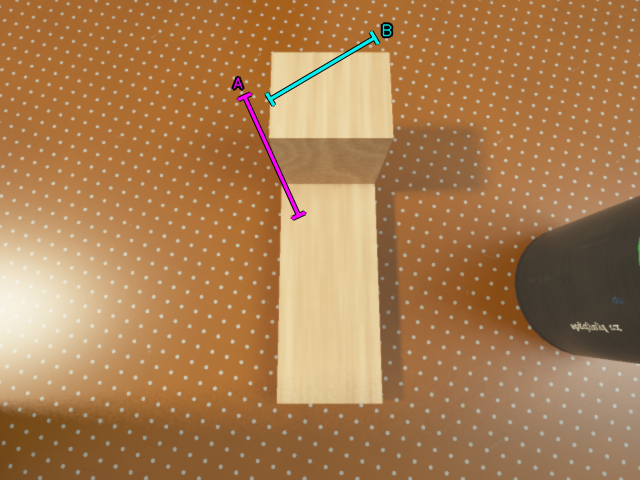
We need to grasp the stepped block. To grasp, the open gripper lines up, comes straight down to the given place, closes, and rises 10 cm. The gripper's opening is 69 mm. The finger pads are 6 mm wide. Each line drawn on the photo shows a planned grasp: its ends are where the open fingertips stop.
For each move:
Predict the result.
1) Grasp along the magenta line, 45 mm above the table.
It slips out as the fingers close.
